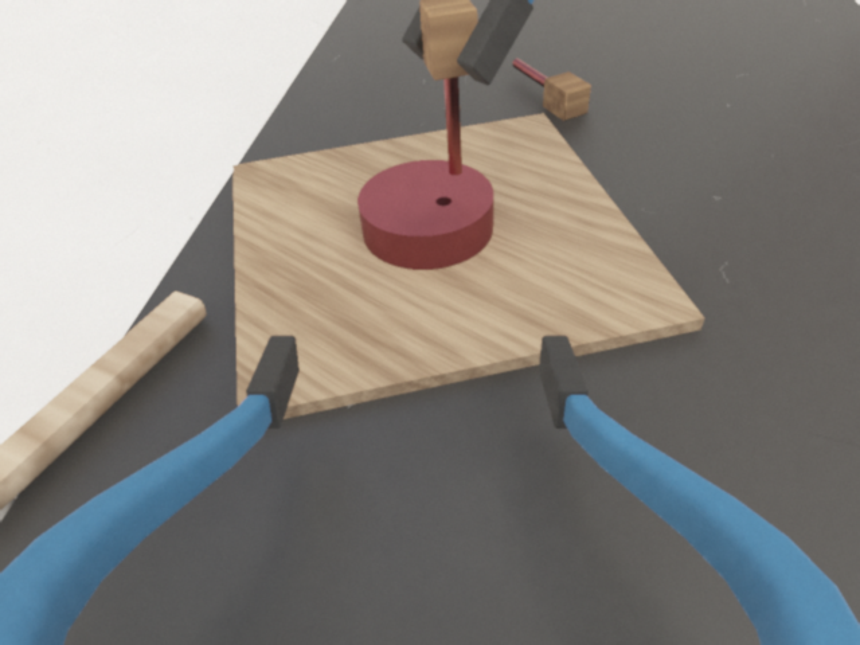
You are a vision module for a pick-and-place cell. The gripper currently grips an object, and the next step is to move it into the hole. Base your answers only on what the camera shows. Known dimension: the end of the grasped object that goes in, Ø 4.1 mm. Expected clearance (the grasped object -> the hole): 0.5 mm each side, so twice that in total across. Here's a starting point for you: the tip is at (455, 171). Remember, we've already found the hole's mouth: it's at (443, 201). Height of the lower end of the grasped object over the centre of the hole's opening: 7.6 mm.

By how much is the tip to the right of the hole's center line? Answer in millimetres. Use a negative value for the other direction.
4.0

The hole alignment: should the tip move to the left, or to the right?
Left

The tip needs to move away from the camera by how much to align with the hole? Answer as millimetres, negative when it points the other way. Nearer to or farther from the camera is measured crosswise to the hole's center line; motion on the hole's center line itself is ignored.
-3.8

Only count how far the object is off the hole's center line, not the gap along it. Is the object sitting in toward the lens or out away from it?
out
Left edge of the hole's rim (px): (435, 201)
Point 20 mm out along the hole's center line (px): (440, 141)
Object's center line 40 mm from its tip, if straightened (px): (451, 33)
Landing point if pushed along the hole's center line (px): (456, 193)
